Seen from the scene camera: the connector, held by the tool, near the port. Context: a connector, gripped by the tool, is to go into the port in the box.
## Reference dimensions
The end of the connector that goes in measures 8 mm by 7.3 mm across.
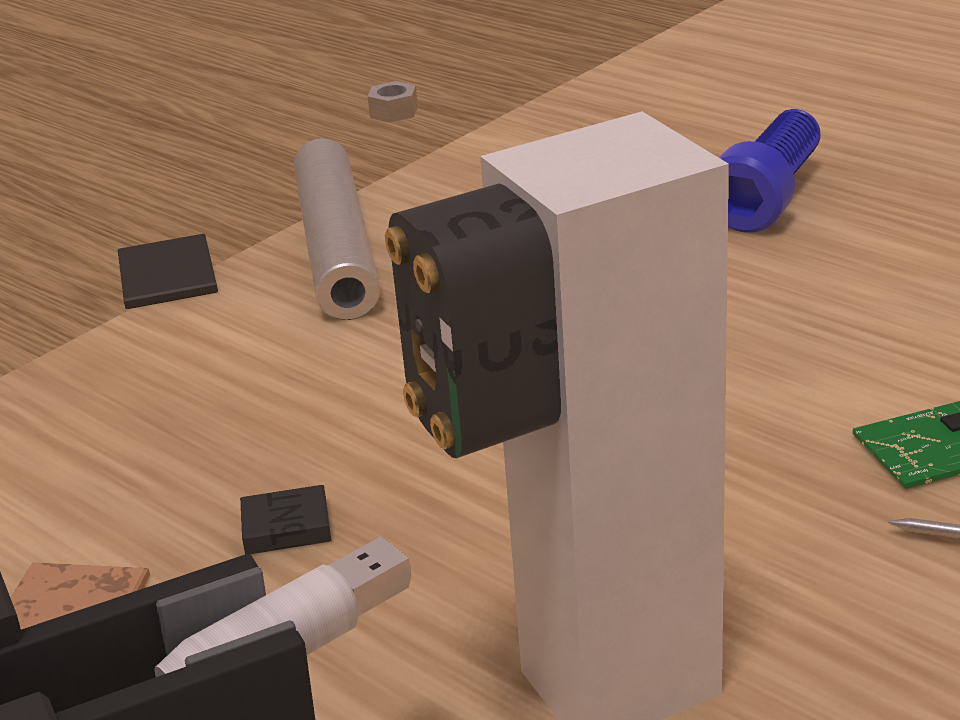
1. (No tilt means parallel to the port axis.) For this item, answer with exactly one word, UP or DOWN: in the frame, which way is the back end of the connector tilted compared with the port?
DOWN
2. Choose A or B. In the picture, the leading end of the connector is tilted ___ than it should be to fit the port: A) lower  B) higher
B
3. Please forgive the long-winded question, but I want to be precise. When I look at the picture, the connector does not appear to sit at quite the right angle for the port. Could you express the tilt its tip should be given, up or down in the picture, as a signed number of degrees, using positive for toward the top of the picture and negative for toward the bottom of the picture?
-8°
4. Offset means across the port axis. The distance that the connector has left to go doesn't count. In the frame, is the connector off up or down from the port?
down
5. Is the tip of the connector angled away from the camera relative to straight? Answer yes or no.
yes
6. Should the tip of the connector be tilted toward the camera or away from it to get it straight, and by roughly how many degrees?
Toward the camera, 10°
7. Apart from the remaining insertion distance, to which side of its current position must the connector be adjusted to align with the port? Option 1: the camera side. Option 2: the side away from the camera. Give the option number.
1
